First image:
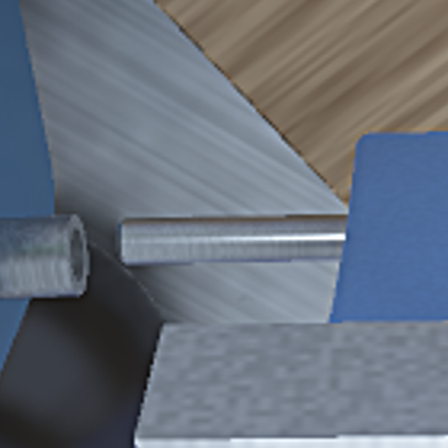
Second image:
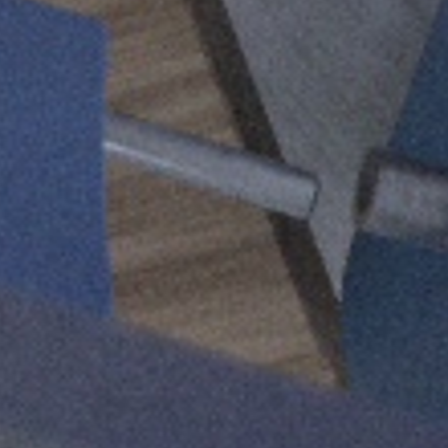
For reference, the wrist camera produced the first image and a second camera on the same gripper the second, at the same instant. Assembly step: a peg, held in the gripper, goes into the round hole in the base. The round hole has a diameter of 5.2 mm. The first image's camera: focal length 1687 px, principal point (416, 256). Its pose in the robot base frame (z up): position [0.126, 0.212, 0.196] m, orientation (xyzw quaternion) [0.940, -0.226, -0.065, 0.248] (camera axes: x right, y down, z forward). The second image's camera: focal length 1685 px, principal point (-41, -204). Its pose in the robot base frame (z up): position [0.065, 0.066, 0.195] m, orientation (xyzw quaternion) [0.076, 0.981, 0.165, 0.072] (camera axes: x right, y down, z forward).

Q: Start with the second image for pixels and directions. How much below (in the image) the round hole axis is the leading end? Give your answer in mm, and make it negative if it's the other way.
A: +2.1

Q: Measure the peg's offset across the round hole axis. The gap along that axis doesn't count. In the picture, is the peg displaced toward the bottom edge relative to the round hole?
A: Yes

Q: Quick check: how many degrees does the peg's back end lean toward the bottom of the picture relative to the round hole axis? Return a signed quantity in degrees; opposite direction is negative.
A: -3

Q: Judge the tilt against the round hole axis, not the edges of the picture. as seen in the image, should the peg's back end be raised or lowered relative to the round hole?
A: it should be lowered.

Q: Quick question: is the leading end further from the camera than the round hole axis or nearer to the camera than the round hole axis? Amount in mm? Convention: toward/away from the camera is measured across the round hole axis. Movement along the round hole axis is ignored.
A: nearer, 0.1 mm
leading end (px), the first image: (120, 241)
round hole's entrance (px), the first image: (77, 254)
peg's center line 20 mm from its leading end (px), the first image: (328, 237)
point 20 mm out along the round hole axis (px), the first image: (282, 242)
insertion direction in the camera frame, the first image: [-1.00, 0.06, 0.05]
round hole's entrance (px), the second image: (366, 187)
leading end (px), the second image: (313, 197)
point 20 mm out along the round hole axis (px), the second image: (159, 132)
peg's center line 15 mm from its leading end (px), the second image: (160, 148)
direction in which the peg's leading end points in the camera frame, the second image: [0.95, 0.30, -0.02]
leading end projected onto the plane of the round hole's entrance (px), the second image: (361, 209)
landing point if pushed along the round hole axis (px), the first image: (72, 244)

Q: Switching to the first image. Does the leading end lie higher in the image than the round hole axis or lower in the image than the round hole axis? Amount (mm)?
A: higher, 1.0 mm

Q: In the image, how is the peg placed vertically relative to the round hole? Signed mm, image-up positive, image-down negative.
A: +1.0 mm
